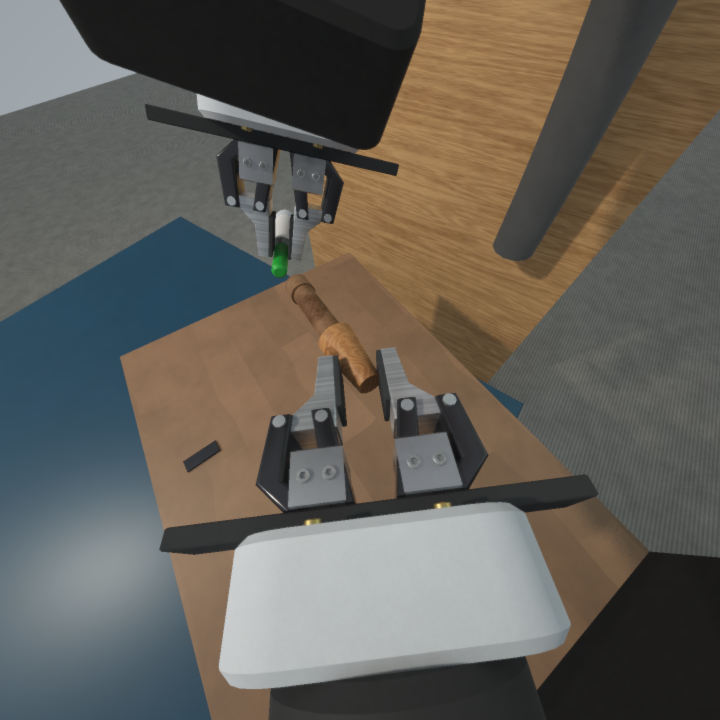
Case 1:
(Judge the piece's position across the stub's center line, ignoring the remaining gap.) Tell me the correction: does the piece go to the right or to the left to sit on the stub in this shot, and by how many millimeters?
To the left, 11.0 millimeters
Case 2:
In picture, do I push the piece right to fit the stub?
No
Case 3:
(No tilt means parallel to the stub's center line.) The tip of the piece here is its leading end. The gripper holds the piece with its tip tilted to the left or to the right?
The tip is tilted to the left.
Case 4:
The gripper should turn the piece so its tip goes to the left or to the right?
So the tip goes to the right.
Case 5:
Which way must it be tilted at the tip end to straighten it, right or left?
right
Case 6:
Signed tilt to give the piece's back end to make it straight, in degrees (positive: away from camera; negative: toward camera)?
+7°
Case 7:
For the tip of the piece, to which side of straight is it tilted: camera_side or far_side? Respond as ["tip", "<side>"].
["tip", "far_side"]
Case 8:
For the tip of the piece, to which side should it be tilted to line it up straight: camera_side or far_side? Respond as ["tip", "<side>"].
["tip", "camera_side"]
